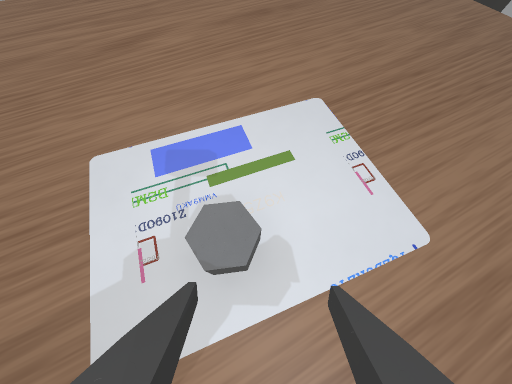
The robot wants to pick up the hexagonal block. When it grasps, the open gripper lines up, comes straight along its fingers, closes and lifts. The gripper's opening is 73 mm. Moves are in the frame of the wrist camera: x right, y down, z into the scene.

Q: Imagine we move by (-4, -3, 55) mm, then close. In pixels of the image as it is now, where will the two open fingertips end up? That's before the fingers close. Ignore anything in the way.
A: (212, 254) and (299, 257)

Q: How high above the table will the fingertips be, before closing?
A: 21 mm

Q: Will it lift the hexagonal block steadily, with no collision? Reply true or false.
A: false

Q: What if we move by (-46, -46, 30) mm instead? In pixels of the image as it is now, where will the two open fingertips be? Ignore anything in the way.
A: (144, 205) and (248, 207)

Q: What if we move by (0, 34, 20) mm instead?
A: (206, 326) and (317, 330)

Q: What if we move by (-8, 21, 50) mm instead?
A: (205, 285) and (296, 288)

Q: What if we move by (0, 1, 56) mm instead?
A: (217, 258) and (304, 261)
